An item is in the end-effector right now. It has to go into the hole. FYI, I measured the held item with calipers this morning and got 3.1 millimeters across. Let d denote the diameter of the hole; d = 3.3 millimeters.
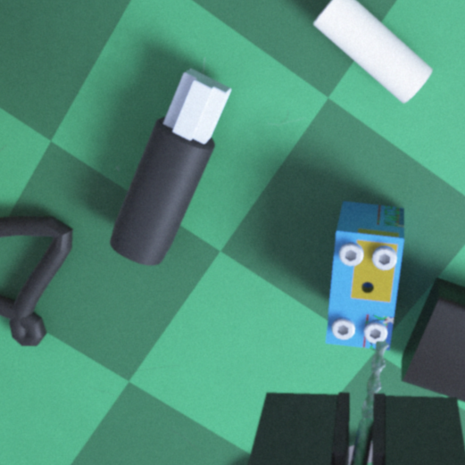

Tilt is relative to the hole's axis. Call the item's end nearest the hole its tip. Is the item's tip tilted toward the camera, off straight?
Yes.
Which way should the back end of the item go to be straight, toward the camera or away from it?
Toward the camera, by 4°.
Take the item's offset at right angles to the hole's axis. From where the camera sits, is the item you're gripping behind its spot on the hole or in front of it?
In front
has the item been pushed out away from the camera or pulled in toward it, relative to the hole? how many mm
pulled in toward the camera, 1.8 mm
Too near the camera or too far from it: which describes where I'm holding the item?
Too near the camera.
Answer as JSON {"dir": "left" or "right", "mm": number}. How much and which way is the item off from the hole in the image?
{"dir": "right", "mm": 4.6}
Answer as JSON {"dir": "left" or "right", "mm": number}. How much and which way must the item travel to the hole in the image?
{"dir": "left", "mm": 4.6}
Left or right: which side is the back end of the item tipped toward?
Left
